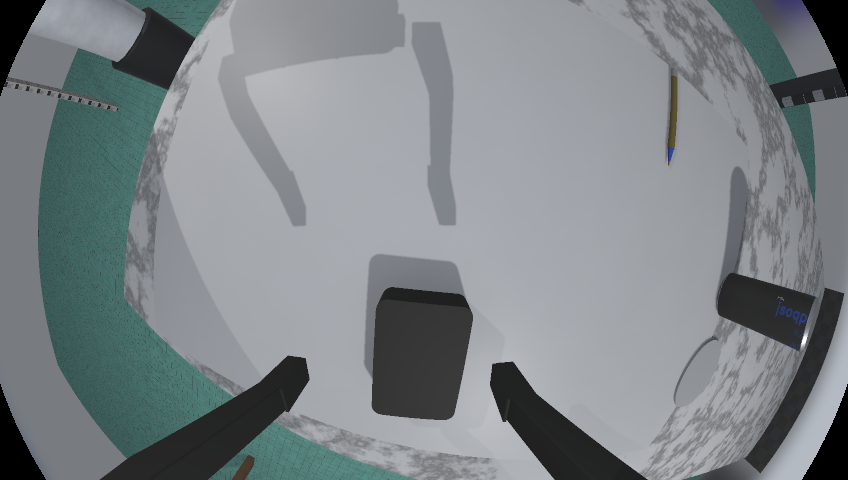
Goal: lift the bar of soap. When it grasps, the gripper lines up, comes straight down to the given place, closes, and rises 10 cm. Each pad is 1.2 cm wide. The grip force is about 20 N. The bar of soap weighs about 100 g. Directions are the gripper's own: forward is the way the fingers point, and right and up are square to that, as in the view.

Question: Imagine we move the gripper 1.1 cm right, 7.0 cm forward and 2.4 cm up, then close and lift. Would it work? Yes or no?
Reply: No
